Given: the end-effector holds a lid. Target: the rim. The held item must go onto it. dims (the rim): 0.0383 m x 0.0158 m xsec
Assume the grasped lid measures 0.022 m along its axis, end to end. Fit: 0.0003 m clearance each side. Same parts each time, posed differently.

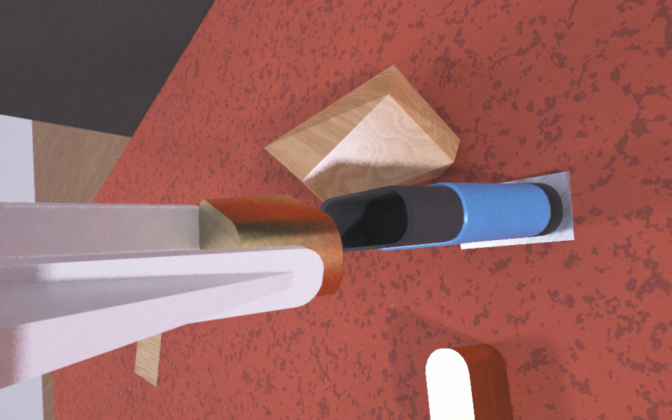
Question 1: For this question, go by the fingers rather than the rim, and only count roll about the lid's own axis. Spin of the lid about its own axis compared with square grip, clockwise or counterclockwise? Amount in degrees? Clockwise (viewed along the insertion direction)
Counterclockwise, 1°
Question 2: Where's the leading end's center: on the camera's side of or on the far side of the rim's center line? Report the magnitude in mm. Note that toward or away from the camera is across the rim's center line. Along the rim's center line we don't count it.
Camera's side, 2 mm
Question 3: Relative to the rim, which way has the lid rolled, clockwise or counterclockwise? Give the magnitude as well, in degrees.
Clockwise, 17°
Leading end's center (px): (306, 240)
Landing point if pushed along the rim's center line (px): (368, 236)
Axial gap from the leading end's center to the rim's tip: 21 mm

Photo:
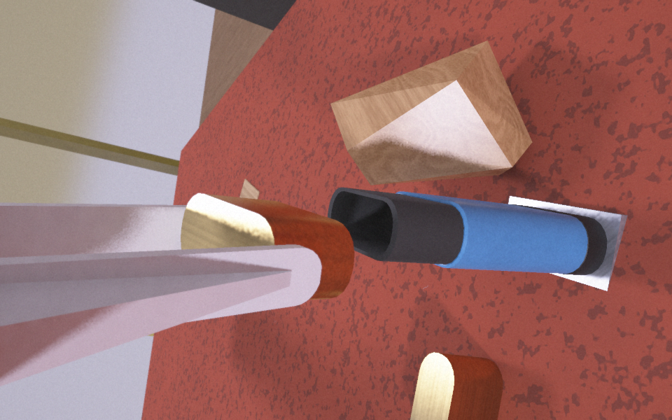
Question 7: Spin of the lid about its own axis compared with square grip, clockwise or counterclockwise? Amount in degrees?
Clockwise, 1°
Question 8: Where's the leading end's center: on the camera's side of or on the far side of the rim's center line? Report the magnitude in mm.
Camera's side, 1 mm
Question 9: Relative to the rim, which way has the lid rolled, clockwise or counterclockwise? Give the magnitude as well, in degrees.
Clockwise, 2°
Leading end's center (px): (299, 246)
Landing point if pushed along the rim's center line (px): (359, 250)
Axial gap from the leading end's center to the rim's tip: 17 mm
